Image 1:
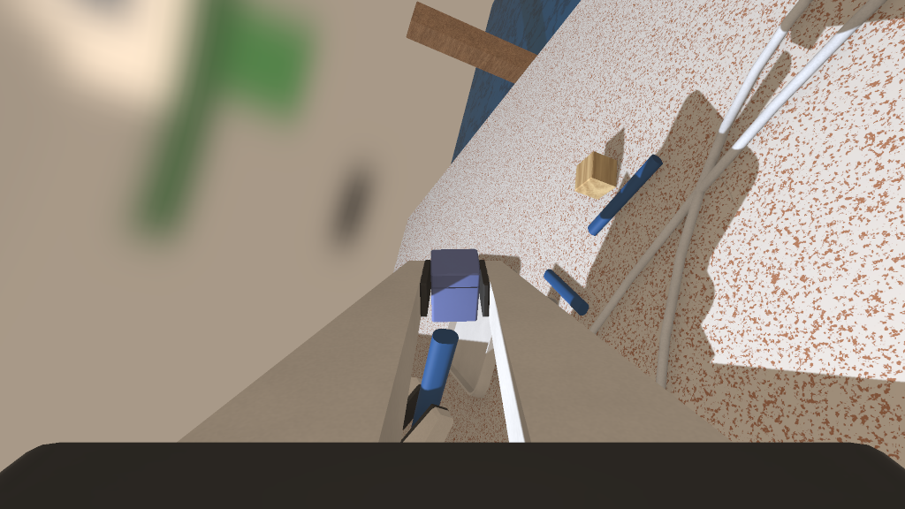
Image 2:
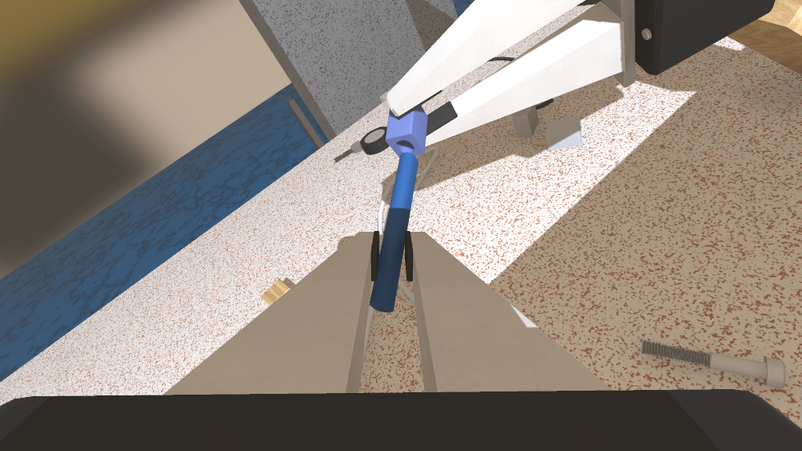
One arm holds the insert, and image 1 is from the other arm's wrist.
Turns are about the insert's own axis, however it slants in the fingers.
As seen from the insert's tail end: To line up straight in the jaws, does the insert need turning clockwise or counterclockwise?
Clockwise

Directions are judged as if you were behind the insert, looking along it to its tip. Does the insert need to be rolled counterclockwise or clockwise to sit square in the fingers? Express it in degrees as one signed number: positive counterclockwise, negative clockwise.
-25.7

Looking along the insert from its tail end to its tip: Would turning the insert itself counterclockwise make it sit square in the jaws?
No

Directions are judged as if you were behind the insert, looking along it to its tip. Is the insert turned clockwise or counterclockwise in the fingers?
Counterclockwise
